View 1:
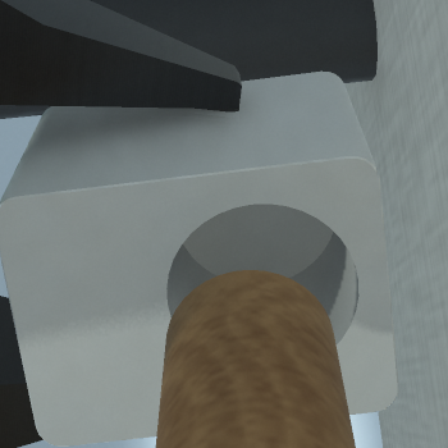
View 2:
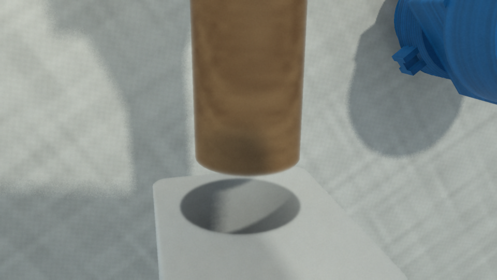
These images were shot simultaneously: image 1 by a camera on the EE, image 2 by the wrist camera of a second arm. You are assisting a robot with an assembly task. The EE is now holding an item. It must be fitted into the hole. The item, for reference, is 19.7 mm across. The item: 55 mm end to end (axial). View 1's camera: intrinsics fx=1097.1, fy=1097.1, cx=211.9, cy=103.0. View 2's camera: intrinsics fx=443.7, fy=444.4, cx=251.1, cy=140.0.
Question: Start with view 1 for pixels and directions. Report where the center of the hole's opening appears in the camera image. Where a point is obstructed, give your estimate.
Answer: [262, 292]
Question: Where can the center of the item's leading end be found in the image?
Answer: [250, 346]
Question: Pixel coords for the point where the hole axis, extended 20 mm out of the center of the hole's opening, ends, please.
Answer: [269, 378]
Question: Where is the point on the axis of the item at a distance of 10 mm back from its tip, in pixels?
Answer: [252, 394]
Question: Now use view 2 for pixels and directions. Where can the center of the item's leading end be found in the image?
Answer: [247, 154]
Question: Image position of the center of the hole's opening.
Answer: [240, 202]
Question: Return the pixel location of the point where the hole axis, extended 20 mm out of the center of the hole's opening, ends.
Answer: [240, 106]
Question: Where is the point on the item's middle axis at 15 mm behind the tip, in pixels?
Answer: [248, 76]
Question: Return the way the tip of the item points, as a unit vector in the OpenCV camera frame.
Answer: [-0.01, 0.94, 0.33]
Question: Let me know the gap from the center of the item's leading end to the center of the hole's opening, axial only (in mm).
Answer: 11.1
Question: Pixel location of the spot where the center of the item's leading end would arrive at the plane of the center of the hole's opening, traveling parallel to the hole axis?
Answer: [247, 207]
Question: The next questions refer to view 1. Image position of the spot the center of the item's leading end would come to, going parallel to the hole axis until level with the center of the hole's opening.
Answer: [247, 301]
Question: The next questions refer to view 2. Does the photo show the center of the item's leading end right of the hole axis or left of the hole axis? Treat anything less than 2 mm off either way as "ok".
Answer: ok
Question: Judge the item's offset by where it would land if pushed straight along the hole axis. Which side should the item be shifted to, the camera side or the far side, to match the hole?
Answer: The far side, 1.8 mm.
